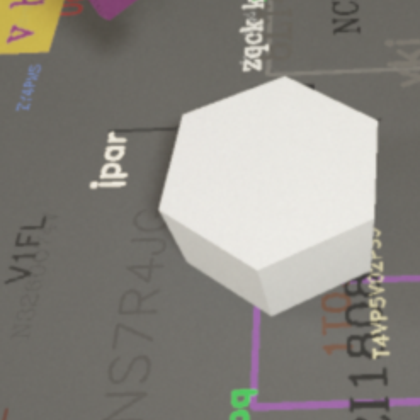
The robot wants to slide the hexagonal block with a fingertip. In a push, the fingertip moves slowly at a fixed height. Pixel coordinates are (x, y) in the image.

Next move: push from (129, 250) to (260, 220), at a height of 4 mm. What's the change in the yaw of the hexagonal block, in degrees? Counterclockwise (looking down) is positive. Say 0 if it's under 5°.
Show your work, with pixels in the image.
In the image, it goes mostly right.
The center of mass is at (278, 194). Projected to the push's height, it's at (282, 214).
The push's line passes through the center of mass.
Pushing right, through the center of mass, slides it with almost no turn.
Answer: 0
